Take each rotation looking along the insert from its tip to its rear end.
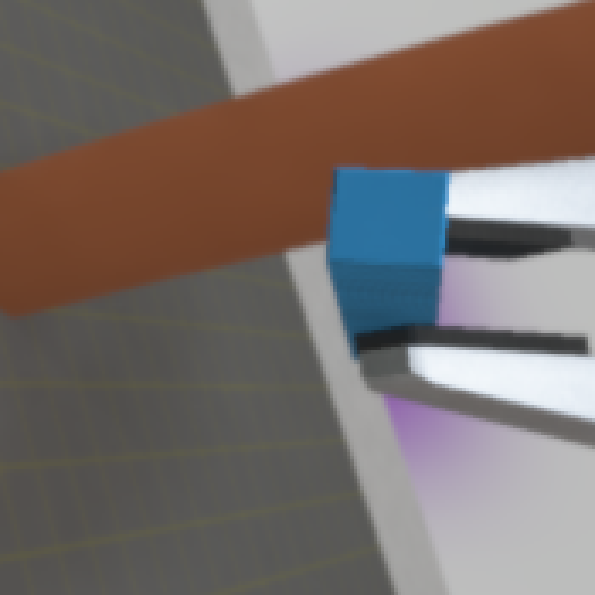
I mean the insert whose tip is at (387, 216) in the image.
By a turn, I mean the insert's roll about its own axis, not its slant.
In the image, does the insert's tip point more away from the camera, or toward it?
Toward
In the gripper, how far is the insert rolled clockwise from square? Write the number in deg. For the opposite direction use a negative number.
10
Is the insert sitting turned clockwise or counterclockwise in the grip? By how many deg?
Clockwise, 10 deg
